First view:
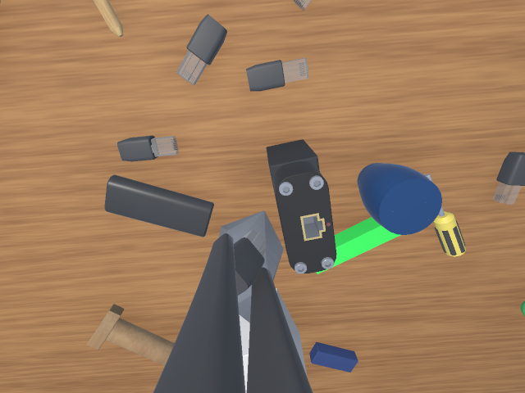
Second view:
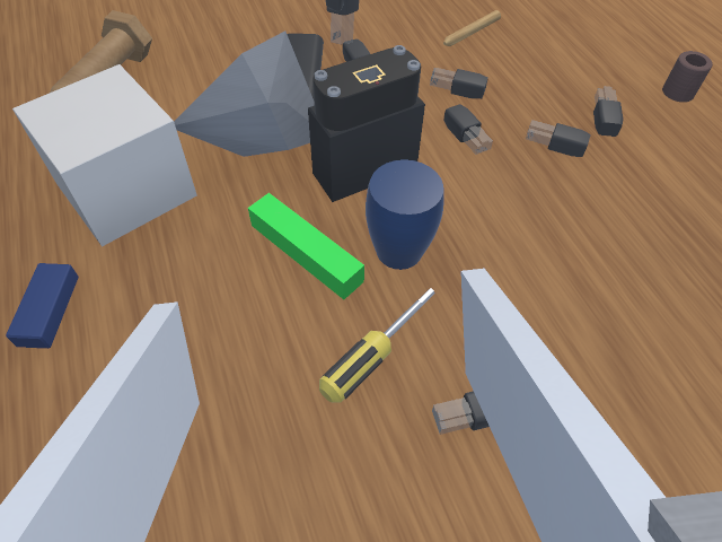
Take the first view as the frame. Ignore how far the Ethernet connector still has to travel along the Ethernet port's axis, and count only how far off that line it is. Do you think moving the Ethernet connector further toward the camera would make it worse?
No
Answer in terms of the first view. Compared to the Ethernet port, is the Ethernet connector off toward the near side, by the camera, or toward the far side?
Toward the far side, 1.4 mm.
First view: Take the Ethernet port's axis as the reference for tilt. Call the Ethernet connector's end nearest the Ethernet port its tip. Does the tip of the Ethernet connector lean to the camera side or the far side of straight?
It leans to the far side, by 10°.
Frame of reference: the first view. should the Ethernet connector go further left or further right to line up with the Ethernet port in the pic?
further right
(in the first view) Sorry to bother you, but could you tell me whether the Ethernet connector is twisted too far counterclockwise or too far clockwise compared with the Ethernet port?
Counterclockwise
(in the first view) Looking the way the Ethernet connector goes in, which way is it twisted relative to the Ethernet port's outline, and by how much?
Counterclockwise, 30°
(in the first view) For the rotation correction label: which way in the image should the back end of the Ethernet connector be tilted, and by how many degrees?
Right, 14°
